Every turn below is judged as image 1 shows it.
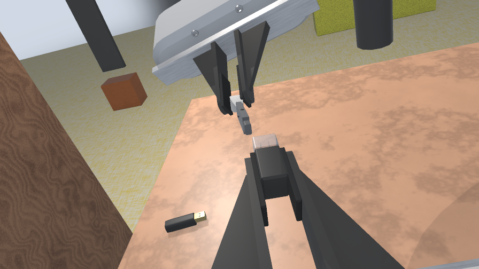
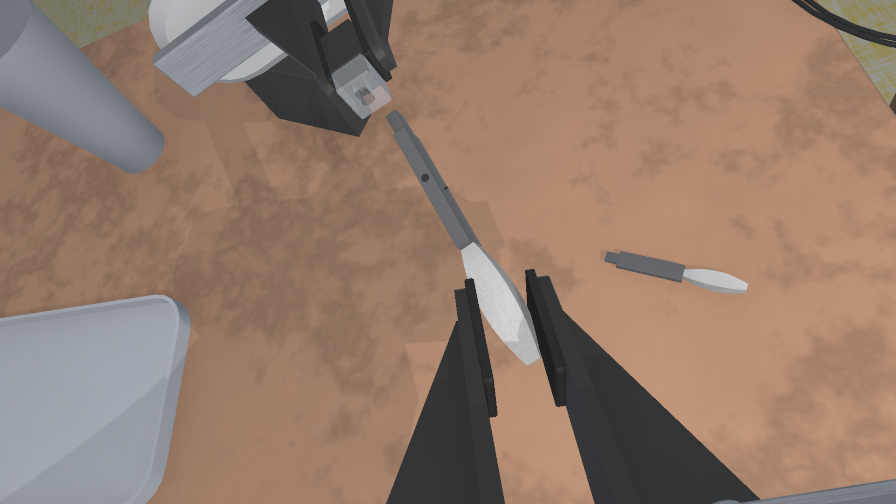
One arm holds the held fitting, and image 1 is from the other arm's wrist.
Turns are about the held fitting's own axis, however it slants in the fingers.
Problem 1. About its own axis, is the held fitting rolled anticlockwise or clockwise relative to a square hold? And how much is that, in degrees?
clockwise, 22 deg
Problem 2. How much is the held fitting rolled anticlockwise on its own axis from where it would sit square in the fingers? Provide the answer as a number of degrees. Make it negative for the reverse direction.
-22
